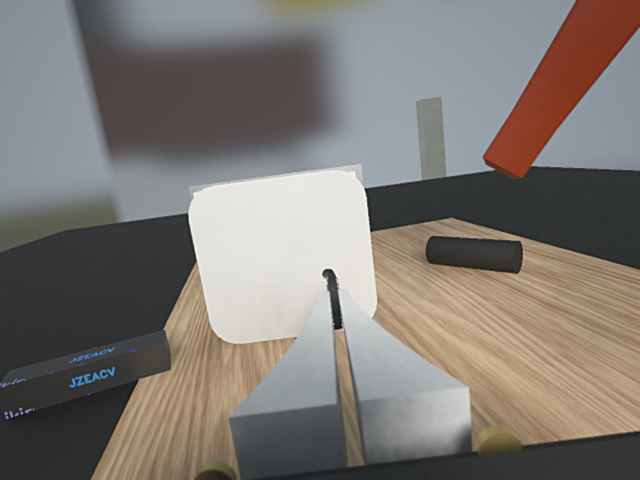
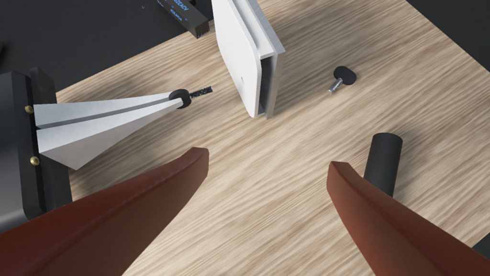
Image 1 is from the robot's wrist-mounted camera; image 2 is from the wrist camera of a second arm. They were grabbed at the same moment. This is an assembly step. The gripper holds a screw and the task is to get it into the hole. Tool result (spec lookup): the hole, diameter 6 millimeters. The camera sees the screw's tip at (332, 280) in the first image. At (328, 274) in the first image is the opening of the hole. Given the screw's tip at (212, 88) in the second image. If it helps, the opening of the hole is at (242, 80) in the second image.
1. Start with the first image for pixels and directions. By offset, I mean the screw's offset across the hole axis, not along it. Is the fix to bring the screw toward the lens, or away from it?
Away from the lens, 4.9 mm.
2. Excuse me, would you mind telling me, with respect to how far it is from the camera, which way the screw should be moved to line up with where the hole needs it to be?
Farther from the camera
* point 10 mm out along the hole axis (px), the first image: (329, 281)
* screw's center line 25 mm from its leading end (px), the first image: (335, 305)
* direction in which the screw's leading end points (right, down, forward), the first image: [-0.02, -0.20, 0.98]
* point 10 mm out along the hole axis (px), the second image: (229, 85)
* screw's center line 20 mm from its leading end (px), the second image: (183, 98)
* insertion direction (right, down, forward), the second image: [0.93, -0.35, 0.14]
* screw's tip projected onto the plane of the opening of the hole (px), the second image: (243, 78)
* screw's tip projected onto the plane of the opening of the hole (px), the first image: (329, 264)
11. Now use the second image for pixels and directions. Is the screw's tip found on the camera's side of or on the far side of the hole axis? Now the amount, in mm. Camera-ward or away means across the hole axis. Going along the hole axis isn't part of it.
camera's side, 4.8 mm
